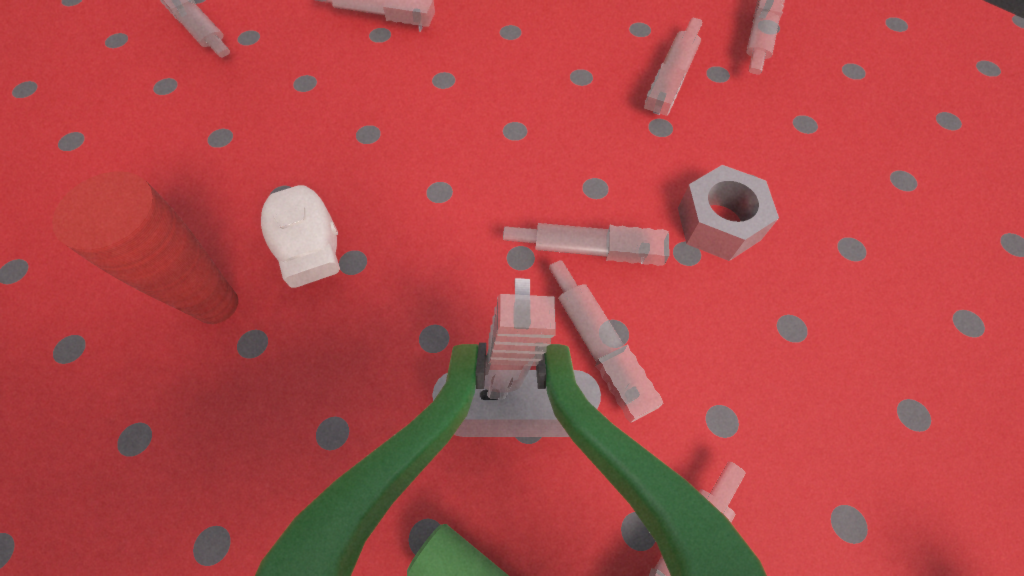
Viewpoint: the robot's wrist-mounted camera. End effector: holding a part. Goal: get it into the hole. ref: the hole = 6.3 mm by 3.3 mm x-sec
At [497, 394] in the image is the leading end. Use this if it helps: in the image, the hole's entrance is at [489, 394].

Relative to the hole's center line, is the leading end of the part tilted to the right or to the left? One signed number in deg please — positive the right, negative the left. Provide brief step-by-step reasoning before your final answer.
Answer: Leading end at [497, 394]
50 mm back along its center line: [518, 337]
If it were straight, that would be at [491, 336]
The difference has a component of 25.8 px to the right
At about 4.34 px/mm, that's 25.8 / 4.34 = 5.9 mm
Its tail end leans asin(5.9 / 50) = 7° that way, so its leading end points to the left
Final answer: -7

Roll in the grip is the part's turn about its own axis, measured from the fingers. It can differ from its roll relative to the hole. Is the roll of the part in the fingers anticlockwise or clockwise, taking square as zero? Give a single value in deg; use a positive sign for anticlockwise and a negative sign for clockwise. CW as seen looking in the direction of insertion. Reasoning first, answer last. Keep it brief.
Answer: Across its leading end, its midline runs from [487, 394] to [506, 394]
Square in the fingers, that would run from [487, 394] to [506, 394]
So it's rolled about 0°
Final answer: 0

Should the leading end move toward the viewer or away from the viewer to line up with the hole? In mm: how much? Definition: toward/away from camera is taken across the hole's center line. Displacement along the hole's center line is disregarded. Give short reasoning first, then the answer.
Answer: Leading end at [497, 394], hole at [489, 394]
Gap along the axis ≈ 0.5 mm
Pushed straight in, it lands at [497, 394]
Its miss has a component of 1.2 px toward the viewer
Scale that way ≈ 3.11 px/mm
Offset = 1.2 / 3.11 = 0.4 mm
Final answer: away, 0.4 mm

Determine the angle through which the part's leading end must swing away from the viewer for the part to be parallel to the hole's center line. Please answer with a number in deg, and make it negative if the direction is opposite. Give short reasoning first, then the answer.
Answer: Leading end at [497, 394]
50 mm back along its center line: [518, 337]
If it were straight, that would be at [491, 336]
The difference has a component of 3.9 px toward the viewer
At about 4.06 px/mm, that's 3.9 / 4.06 = 1.0 mm
Its tail end leans asin(1.0 / 50) = 1° that way, so its leading end points away from the viewer
Final answer: -1

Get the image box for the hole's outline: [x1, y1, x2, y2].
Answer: [480, 389, 499, 399]

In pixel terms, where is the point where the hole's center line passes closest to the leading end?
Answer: [489, 394]

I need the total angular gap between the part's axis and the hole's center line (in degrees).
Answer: 7°
